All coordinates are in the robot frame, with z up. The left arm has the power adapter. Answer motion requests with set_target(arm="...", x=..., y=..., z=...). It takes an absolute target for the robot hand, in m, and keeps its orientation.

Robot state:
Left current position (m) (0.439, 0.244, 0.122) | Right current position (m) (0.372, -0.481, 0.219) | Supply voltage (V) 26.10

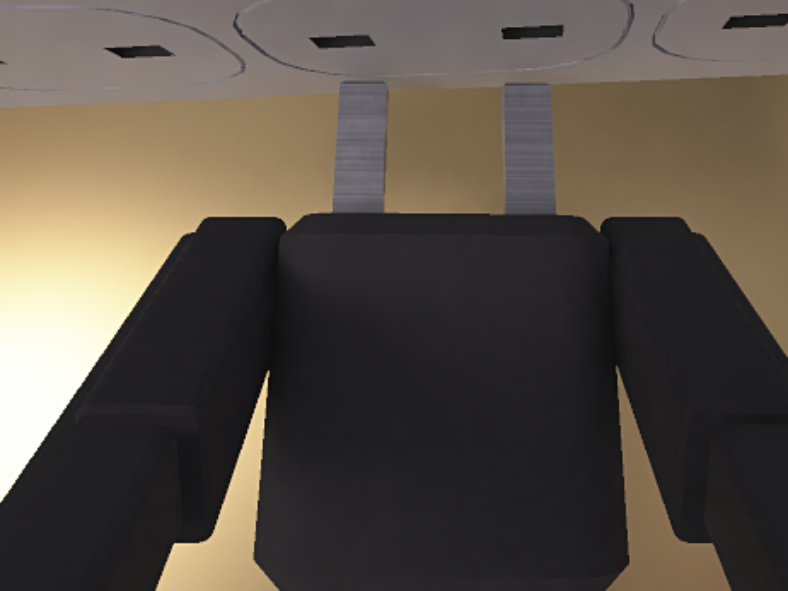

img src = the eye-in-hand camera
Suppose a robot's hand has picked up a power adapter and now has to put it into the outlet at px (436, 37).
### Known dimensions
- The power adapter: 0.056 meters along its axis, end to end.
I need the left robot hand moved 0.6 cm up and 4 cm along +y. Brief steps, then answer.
Now at (0.439, 0.244, 0.122)
Move by (0.000, 0.040, 0.006)
x: 0.439 + 0.000 = 0.439
y: 0.244 + 0.040 = 0.284
z: 0.122 + 0.006 = 0.128
=> set_target(arm="left", x=0.439, y=0.284, z=0.128)

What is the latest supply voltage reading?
26.10 V
